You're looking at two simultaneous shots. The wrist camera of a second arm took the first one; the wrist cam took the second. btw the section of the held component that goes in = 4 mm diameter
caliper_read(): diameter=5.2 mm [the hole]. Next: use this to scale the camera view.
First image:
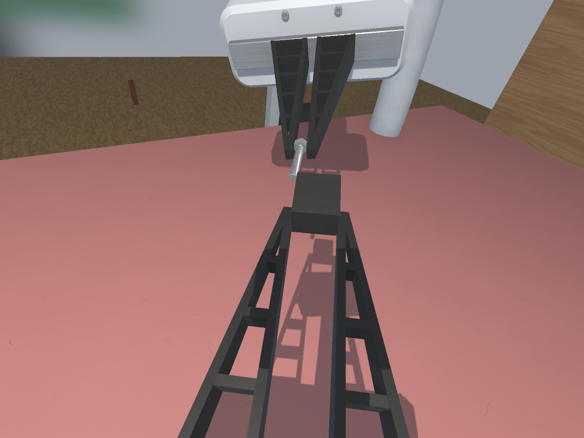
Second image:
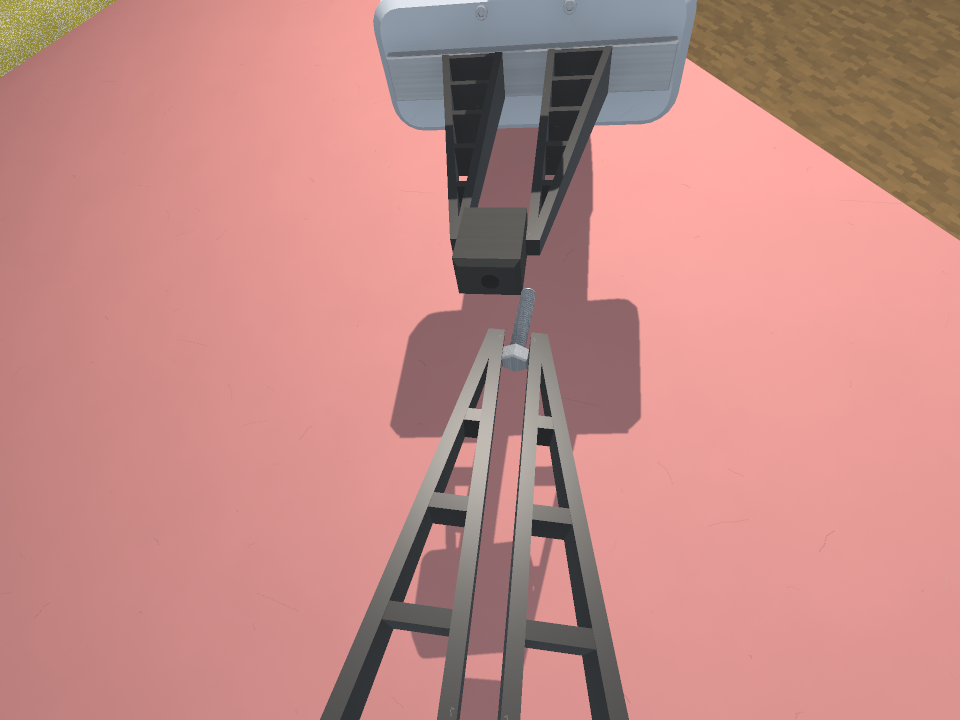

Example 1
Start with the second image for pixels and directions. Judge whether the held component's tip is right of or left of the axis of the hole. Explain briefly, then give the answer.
Tip at [528, 292], hole at [490, 281]
Gap along the axis ≈ 2.8 mm
Pushed straight in, it lands at [529, 285]
Its miss has a component of 39.4 px right
Scale that way ≈ 3.71 px/mm
Offset = 39.4 / 3.71 = 10.6 mm
Final answer: Right

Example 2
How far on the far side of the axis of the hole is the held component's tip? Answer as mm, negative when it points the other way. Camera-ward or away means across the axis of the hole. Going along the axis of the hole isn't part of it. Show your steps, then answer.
The second image: tip at [528, 292], hole at [490, 281]
The first image: tip at [293, 177], hole at [316, 182]
Let g be the gap along the axis, d the offset away from the second image's camera, and s the offset to the right in the second image
s ≈ 10.6 mm
In the second image it looks 1.1 mm out along the axis: 0.72 g + 0.69 d - 0.04 s = 1.1
In the first image it looks 1.3 mm out along the axis: 0.72 g - 0.68 d - 0.11 s = 1.3
Solving: g = 2.8 mm, d = -0.7 mm
Final answer: -0.7

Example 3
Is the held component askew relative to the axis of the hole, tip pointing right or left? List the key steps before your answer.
Tip at [528, 292]
20 mm back along its center line: [516, 352]
If it were straight, that would be at [521, 353]
The difference has a component of 5.4 px left
At about 4.13 px/mm, that's 5.4 / 4.13 = 1.3 mm
Its back end leans asin(1.3 / 20) = 4° that way, so its tip points right
Final answer: Right

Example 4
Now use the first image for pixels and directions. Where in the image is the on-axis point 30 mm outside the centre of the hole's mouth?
[320, 138]

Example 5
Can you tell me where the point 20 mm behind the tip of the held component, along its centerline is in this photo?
[300, 147]

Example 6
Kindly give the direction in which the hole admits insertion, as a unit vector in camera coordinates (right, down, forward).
[-0.12, 0.80, -0.59]

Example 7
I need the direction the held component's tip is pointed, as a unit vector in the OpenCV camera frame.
[-0.18, 0.80, -0.58]

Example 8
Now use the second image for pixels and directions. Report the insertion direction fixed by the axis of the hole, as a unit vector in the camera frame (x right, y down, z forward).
[0.14, -0.81, 0.57]

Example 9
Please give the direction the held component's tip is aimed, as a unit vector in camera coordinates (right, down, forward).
[0.20, -0.80, 0.56]

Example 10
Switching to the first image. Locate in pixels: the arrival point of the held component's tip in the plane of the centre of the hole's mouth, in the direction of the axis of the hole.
[292, 181]
